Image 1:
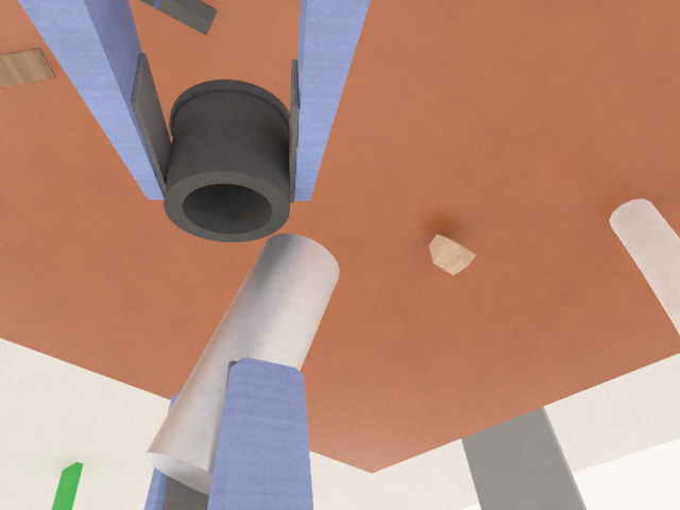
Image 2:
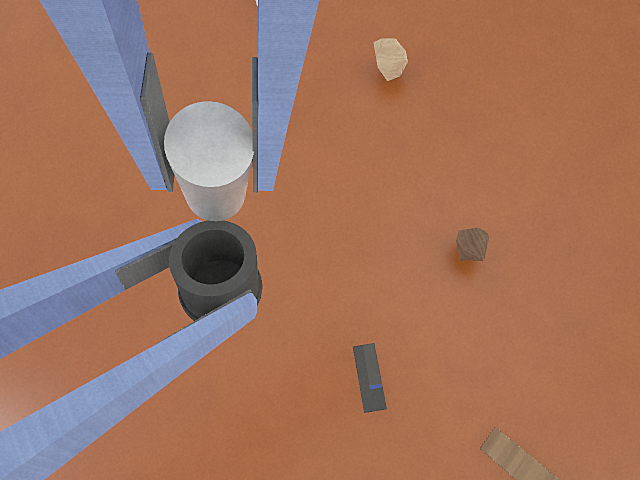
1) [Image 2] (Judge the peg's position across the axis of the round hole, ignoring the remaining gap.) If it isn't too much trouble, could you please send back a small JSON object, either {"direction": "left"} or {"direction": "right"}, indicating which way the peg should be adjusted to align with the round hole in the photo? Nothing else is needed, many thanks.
{"direction": "left"}

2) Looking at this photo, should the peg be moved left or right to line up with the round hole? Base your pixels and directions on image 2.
It should be moved left.

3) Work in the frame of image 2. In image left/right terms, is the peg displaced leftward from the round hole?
No

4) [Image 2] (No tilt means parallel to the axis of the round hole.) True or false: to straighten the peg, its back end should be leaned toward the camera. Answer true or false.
false

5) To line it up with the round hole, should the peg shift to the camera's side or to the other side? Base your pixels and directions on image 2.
the camera's side

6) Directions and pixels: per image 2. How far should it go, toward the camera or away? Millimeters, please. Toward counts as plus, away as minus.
+23.9 mm
